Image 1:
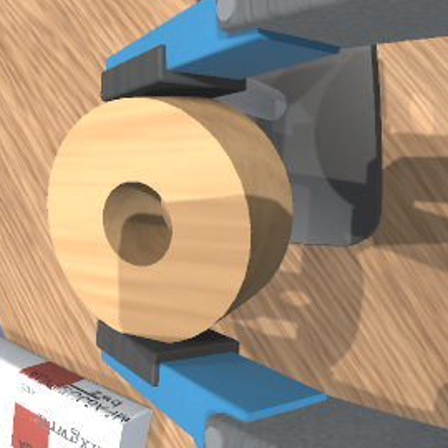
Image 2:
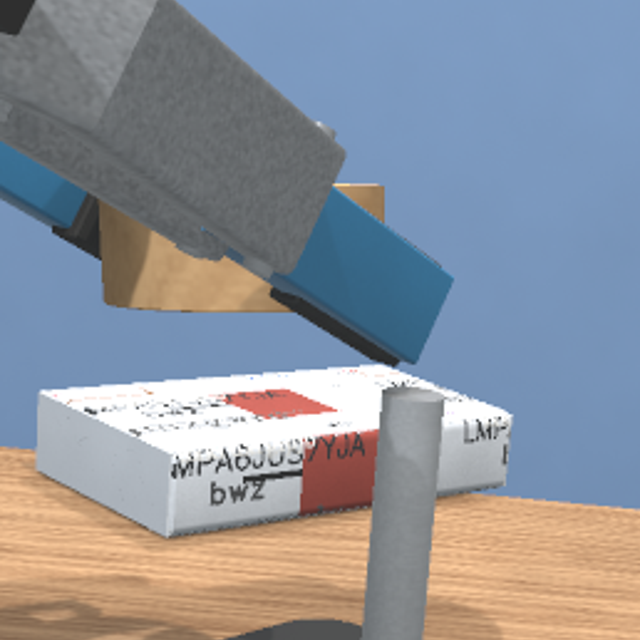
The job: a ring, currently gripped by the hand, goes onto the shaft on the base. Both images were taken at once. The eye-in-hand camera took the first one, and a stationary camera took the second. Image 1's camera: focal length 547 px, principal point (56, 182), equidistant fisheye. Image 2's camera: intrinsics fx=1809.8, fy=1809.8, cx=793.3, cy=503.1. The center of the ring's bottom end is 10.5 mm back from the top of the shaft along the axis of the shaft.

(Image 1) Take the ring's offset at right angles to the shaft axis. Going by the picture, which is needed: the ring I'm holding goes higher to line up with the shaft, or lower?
higher
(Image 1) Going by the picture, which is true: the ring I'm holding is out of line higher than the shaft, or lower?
lower
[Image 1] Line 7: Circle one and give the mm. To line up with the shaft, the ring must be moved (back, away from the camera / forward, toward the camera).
Back, away from the camera, 15.4 mm
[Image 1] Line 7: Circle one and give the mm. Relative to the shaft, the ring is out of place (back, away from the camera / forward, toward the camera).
Forward, toward the camera, 15.4 mm
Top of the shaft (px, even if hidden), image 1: (179, 72)
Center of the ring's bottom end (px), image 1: (191, 205)
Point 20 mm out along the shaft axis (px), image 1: (134, 58)
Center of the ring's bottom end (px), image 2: (247, 302)
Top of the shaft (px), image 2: (413, 394)
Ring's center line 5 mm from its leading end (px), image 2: (247, 274)
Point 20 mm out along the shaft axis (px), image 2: (423, 285)
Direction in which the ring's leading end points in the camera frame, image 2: [-0.02, 0.98, 0.18]
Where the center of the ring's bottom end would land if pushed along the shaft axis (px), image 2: (244, 357)
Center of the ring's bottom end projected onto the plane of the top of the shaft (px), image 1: (212, 204)
